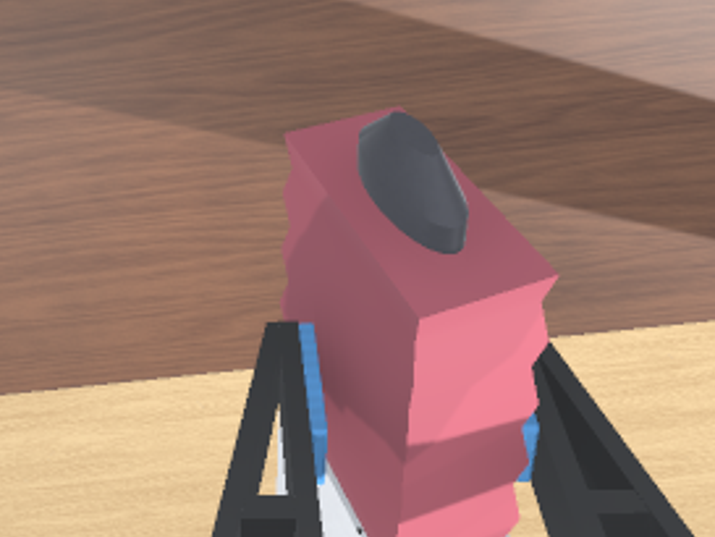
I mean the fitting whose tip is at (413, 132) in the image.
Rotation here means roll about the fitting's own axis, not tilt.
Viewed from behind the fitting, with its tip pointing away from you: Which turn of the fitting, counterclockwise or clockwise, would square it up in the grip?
counterclockwise
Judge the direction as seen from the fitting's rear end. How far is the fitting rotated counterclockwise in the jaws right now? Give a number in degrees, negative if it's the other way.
-20
